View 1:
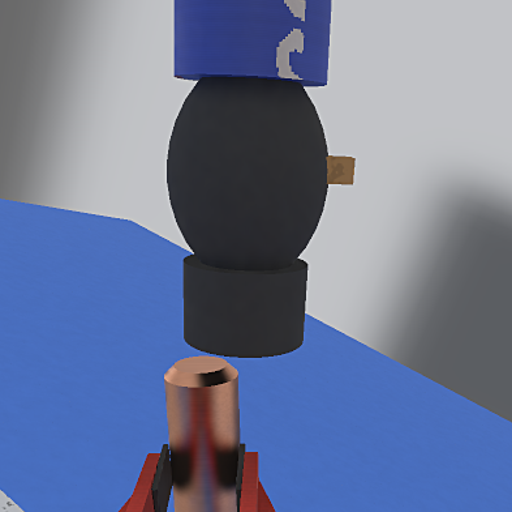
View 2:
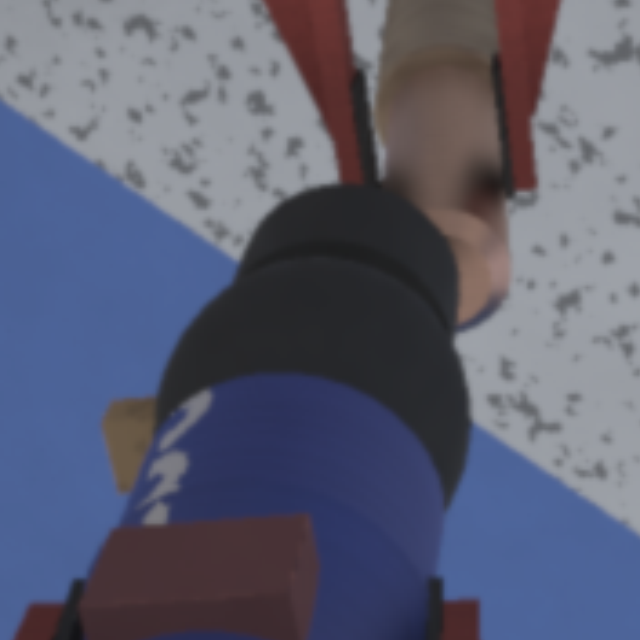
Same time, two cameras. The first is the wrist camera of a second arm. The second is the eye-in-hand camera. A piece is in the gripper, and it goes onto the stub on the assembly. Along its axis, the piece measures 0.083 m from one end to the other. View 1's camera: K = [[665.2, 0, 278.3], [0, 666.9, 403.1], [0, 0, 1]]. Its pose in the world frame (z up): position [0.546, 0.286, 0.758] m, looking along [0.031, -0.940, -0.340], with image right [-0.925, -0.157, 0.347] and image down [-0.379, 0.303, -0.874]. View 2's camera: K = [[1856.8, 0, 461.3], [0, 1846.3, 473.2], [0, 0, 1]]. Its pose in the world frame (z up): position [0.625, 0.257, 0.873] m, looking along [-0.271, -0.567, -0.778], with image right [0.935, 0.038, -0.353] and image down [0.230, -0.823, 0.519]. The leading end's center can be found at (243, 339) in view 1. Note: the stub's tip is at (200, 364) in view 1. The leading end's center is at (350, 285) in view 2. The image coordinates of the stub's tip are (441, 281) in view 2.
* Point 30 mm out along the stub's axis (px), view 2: (438, 421)
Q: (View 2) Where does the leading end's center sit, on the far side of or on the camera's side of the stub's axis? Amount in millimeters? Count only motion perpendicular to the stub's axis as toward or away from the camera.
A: 1.5 mm to the camera's side
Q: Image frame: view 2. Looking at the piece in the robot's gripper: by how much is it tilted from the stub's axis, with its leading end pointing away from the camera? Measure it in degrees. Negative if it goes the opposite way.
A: 0
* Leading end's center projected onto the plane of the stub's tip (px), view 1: (244, 369)
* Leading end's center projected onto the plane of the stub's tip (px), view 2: (353, 261)
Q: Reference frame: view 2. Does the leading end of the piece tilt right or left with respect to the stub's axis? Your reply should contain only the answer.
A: Right
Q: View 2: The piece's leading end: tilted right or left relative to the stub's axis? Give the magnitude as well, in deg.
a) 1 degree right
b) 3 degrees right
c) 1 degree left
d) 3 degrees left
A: b
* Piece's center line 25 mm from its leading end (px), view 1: (247, 197)
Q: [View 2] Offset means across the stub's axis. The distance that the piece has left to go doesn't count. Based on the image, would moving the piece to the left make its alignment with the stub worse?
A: Yes
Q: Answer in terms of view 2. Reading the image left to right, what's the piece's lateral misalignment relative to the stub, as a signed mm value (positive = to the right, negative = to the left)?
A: -9.1 mm
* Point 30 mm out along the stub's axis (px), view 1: (191, 200)
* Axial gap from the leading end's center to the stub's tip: 5.9 mm
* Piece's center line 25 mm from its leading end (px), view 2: (319, 404)
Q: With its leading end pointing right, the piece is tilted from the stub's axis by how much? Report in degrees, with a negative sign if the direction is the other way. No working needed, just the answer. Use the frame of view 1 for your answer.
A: -3
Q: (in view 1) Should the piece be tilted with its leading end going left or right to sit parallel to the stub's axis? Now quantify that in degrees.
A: 3 degrees right
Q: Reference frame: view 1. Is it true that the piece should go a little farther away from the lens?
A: Yes
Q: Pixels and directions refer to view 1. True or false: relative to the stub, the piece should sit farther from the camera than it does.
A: True
